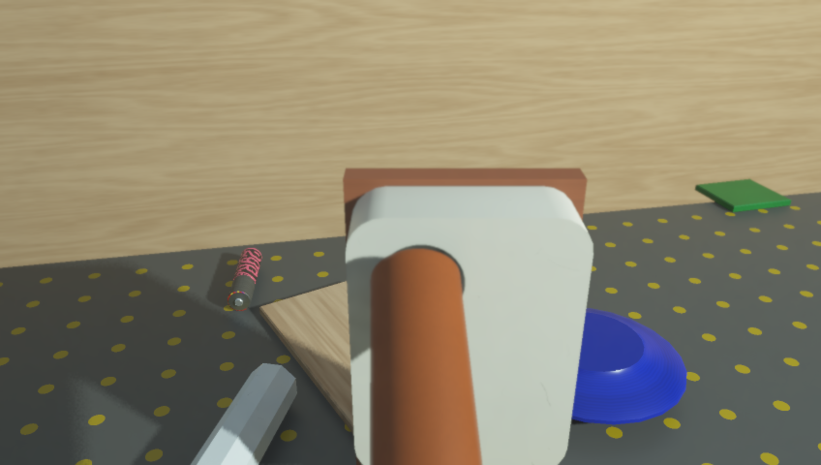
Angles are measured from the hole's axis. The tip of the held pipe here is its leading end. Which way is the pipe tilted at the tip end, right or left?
Left

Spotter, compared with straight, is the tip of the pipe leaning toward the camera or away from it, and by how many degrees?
Toward the camera, 20.0°

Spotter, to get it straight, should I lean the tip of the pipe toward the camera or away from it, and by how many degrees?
Away from the camera, 20.0°

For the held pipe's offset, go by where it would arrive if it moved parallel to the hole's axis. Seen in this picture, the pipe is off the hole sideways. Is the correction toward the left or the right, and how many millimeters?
Toward the right, 1.2 mm

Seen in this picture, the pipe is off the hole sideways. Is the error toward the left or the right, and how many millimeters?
Toward the left, 1.2 mm

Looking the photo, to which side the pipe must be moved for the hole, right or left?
Right

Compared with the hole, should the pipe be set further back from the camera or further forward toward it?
Further back

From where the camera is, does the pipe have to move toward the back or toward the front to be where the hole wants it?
back

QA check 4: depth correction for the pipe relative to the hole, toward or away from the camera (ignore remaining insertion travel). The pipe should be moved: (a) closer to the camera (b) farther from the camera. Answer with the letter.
b
